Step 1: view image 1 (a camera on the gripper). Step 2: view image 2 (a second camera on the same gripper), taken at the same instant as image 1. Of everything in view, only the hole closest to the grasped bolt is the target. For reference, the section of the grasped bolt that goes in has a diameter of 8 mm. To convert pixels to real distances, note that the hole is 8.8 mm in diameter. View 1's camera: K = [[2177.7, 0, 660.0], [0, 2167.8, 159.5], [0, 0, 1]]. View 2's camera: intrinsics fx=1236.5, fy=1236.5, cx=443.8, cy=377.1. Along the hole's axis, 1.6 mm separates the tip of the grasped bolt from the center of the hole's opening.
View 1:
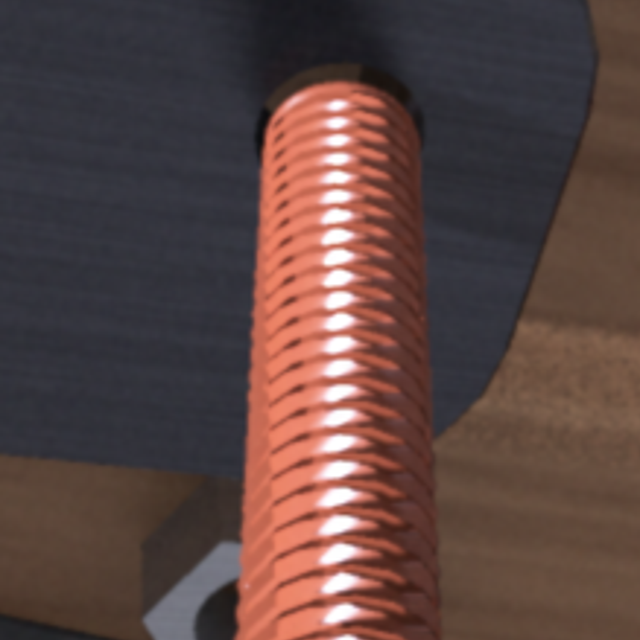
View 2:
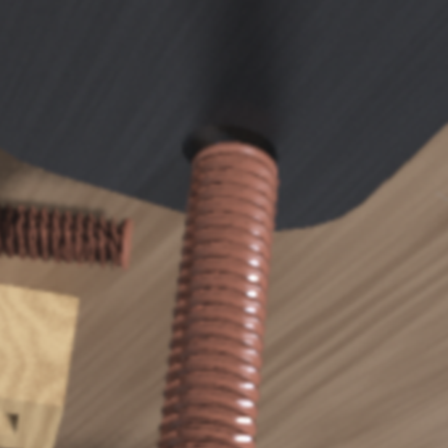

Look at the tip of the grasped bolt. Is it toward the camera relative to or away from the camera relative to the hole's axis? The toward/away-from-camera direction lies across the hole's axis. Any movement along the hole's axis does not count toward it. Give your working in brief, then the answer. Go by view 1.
View 1: tip at (341, 142), hole at (340, 135)
View 2: tip at (235, 168), hole at (229, 153)
Let g be the gap along the axis, d the offset away from view 1's camera, and s the offset to the right in view 1
s ≈ 0.0 mm
In view 1 it looks 0.3 mm out along the axis: 0.55 g + 0.84 d = 0.3
In view 2 it looks 1.3 mm out along the axis: 0.83 g + 0.01 d + 0.55 s = 1.3
Solving: g = 1.6 mm, d = -0.7 mm
Final answer: Toward
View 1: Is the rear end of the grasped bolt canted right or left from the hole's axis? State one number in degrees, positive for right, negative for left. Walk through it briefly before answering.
Tip at (341, 142)
30 mm back along its center line: (340, 559)
If it were straight, that would be at (407, 545)
The difference has a component of 68.8 px left
At about 25.3 px/mm, that's 68.8 / 25.3 = 2.7 mm
Its rear end leans asin(2.7 / 30) = 5° that way, so its tip points right
Final answer: -5
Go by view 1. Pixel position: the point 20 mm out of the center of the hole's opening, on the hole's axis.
(379, 376)
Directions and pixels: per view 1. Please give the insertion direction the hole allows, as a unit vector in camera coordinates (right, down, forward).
[-0.21, -0.55, 0.81]
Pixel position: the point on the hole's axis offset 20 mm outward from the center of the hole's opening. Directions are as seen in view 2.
(211, 348)
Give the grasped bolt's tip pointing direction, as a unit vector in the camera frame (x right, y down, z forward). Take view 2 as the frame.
[0.00, -0.87, 0.49]
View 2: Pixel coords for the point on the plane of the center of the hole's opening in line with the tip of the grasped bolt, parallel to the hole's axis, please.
(236, 153)
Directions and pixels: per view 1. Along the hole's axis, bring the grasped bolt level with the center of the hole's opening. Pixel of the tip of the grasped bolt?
(339, 125)
